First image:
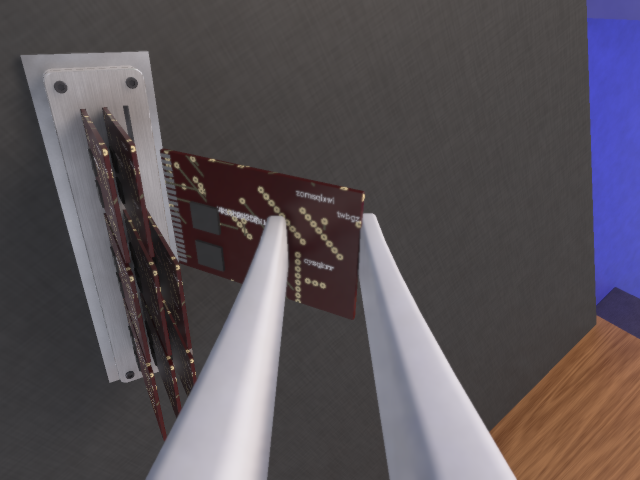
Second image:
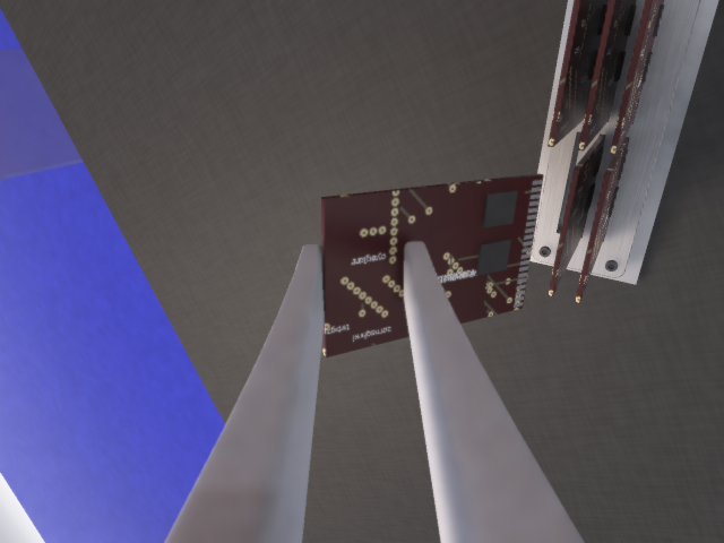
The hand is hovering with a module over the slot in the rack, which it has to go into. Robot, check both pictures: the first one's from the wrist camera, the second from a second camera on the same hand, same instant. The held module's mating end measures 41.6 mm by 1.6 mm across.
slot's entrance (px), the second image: [568, 185]
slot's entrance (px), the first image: [134, 153]
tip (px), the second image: [531, 244]
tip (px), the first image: [171, 209]
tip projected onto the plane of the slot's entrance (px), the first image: [130, 152]
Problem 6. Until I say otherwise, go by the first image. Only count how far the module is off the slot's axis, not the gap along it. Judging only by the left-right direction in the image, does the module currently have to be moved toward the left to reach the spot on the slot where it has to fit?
No
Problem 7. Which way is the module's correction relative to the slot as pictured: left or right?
Right
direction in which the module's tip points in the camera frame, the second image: [0.89, -0.16, 0.42]
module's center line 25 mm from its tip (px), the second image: [462, 256]
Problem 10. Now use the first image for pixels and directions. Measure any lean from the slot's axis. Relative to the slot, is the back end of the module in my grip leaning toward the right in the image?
Yes
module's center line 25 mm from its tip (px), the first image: [234, 226]
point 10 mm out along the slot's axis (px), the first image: [138, 159]
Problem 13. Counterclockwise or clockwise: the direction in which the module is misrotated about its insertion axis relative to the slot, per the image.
counterclockwise
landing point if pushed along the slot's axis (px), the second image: [571, 186]
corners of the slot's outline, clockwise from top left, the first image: [122, 105], [128, 105], [144, 196], [139, 197]
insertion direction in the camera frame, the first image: [-0.51, -0.42, 0.75]
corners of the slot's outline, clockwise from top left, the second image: [576, 131], [582, 132], [561, 234], [556, 233]
